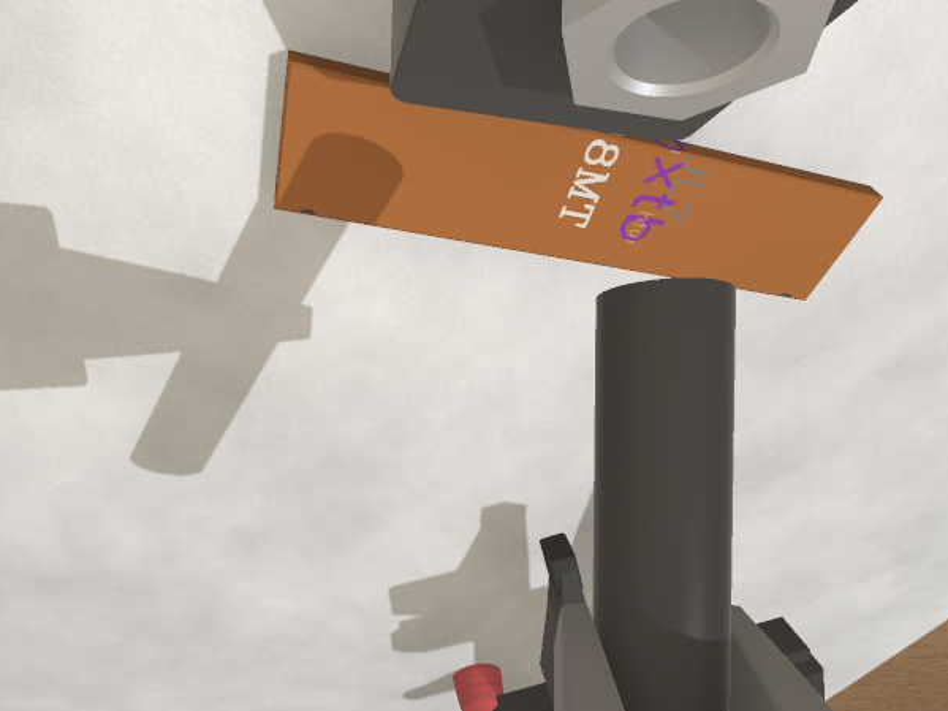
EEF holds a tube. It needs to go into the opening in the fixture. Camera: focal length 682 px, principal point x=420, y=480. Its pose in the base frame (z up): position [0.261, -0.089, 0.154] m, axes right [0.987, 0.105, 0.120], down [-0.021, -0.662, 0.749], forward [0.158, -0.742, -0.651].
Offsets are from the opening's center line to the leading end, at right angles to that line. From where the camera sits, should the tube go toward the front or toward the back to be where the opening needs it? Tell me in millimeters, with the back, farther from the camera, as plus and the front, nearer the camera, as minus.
-6.8 mm
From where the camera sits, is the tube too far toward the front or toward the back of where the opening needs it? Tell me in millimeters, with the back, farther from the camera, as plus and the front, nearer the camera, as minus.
+6.8 mm
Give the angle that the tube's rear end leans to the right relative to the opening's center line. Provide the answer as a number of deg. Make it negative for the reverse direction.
1
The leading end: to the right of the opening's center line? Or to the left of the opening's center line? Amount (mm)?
left, 2.3 mm
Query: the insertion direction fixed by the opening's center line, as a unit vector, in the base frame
[0.05, 0.67, -0.74]
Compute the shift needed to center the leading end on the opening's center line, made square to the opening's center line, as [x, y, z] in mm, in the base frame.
[-1.3, 5.3, 4.7]
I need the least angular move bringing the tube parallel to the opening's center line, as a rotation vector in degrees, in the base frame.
[-1, -1, -1]
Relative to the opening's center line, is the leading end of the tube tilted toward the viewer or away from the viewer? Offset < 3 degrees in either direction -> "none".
none
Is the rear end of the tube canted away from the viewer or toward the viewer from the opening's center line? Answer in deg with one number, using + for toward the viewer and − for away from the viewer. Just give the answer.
-1
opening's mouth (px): x=688, y=51
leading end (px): x=663, y=295
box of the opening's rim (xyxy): [613, 1, 770, 92]
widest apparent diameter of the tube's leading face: 140 px
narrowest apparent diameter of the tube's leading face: 31 px
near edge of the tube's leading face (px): x=663, y=278
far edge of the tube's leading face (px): x=663, y=309
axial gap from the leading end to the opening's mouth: 30.8 mm
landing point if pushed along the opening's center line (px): x=670, y=82
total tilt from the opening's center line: 2 degrees
